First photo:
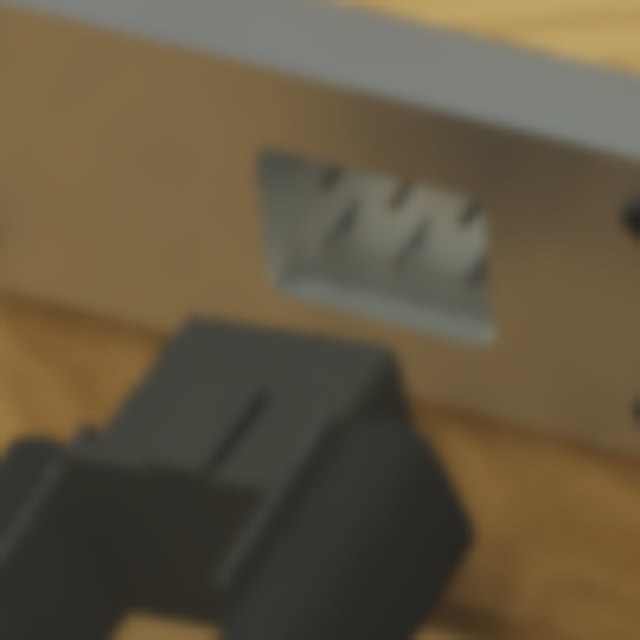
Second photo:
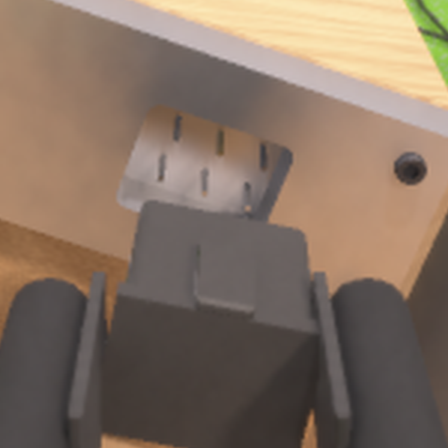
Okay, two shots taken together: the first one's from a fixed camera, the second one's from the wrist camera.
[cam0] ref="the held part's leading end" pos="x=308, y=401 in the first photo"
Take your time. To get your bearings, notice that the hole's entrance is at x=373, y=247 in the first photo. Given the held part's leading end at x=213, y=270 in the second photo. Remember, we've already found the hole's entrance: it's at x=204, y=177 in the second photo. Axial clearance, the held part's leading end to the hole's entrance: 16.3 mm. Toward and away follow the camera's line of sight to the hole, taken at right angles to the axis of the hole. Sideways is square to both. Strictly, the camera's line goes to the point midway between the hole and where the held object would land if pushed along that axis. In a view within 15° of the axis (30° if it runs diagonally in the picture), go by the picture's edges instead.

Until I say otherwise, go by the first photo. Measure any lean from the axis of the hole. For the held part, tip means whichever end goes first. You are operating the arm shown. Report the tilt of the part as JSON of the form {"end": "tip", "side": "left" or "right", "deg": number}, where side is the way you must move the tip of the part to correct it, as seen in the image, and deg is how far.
{"end": "tip", "side": "left", "deg": 1.9}

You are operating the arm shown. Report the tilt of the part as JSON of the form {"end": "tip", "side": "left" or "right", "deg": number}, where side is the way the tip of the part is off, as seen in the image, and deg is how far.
{"end": "tip", "side": "right", "deg": 1.9}

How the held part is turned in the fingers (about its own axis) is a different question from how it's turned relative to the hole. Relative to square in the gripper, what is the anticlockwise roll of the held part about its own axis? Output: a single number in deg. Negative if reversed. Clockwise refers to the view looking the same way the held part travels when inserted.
-11.4

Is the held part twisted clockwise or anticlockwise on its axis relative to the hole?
Anticlockwise

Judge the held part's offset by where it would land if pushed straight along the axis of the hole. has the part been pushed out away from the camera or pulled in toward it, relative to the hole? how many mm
pushed out away from the camera, 0.6 mm

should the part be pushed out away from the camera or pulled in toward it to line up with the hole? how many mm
pulled in toward the camera, 0.6 mm

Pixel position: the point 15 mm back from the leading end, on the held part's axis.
x=218, y=522

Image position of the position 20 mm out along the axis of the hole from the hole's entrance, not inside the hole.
x=263, y=407

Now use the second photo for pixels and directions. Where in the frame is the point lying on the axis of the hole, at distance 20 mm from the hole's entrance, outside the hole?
x=201, y=271

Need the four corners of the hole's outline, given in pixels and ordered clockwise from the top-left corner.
x=151, y=101, x=297, y=150, x=255, y=251, x=112, y=203

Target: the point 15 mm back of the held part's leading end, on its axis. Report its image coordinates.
x=208, y=358

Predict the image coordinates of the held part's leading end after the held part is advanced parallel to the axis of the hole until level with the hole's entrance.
x=213, y=194

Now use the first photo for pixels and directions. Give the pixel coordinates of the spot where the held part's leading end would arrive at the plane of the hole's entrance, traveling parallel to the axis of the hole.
x=397, y=270

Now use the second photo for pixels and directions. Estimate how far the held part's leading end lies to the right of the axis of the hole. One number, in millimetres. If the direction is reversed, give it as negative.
+1.3
